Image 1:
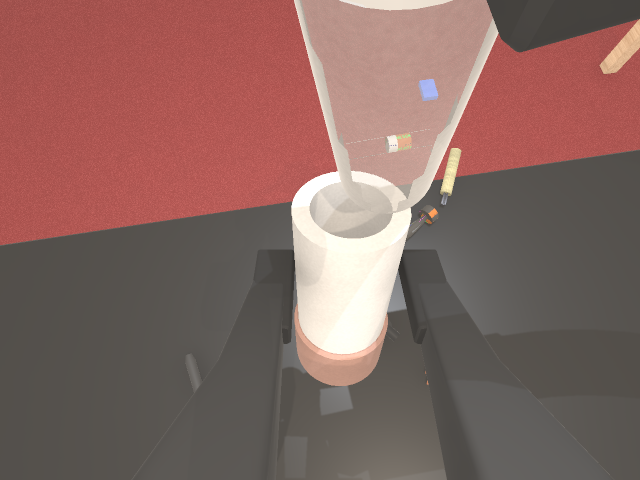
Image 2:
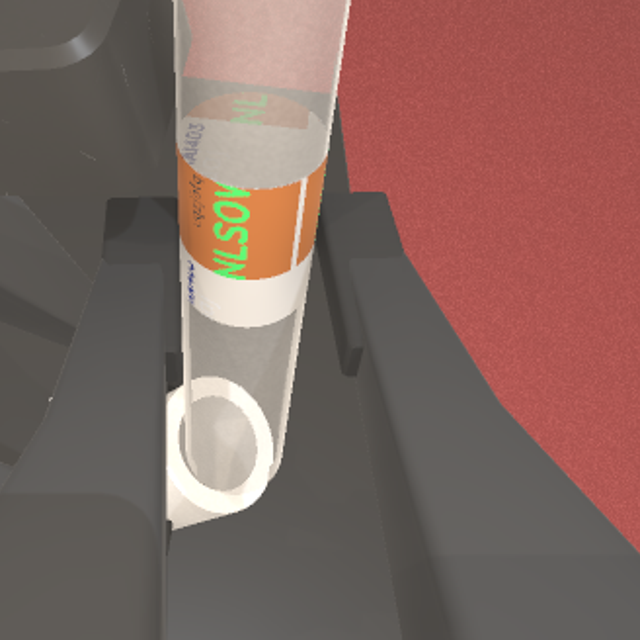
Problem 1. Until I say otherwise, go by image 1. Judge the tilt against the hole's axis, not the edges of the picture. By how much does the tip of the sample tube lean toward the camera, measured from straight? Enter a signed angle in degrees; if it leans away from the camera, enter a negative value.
-32°

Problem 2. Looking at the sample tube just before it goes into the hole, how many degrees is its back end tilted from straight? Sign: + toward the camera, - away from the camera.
+32°

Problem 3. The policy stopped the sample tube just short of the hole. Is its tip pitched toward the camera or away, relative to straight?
Its tip is pitched away from the camera.

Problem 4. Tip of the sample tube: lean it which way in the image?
Left

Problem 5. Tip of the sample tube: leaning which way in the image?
Right

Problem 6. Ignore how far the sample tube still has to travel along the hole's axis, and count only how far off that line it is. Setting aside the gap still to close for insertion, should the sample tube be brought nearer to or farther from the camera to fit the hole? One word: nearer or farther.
farther

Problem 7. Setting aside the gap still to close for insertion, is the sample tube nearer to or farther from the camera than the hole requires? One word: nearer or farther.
nearer

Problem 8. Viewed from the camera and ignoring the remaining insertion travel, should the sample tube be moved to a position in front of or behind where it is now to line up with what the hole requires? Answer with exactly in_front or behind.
behind

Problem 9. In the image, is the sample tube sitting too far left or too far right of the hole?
Right

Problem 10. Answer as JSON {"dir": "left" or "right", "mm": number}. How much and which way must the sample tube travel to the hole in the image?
{"dir": "left", "mm": 6.6}

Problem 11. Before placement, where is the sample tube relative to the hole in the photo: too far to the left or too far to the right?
It's too far to the right.
